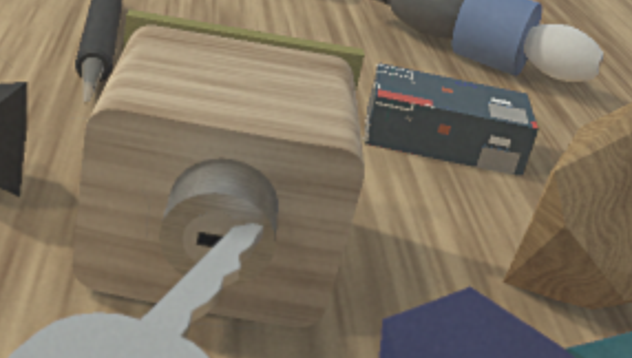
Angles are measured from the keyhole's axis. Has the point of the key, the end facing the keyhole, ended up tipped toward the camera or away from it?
Away from it
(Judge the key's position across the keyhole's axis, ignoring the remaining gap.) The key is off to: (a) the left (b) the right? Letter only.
b
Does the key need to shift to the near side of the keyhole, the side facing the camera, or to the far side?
far
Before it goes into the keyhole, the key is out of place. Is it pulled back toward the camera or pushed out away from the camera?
Pulled back
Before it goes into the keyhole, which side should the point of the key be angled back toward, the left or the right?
It should be angled back toward the left.
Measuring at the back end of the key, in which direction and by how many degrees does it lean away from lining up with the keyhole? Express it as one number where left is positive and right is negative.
+22°
